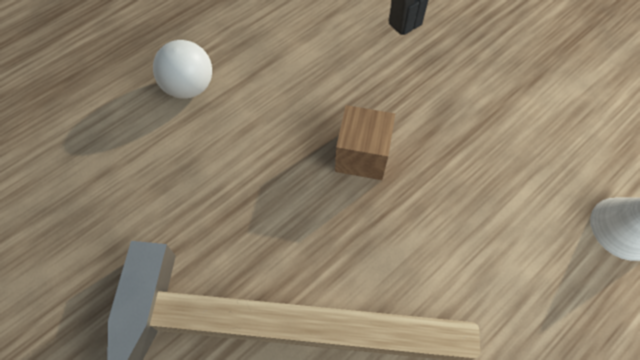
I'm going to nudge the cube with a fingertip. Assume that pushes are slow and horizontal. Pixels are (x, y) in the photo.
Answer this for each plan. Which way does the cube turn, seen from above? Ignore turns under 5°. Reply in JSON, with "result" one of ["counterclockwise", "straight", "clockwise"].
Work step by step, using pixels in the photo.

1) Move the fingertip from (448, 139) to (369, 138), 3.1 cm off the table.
Center of mass: (364, 143)
The line of the push goes through the center of mass.
That leaves almost no lever to turn it.
Answer: {"result": "straight"}
